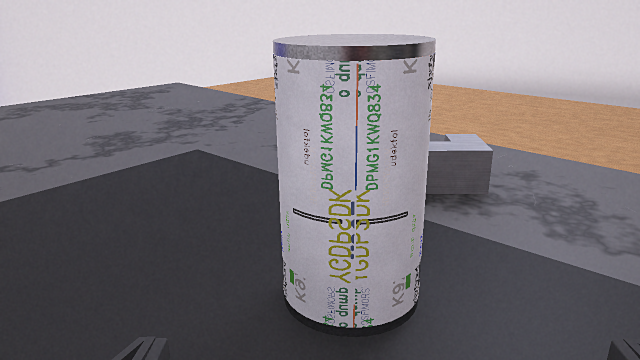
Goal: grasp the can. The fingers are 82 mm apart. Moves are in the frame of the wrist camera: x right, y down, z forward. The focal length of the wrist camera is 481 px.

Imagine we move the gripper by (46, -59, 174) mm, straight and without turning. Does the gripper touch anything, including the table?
Yes.
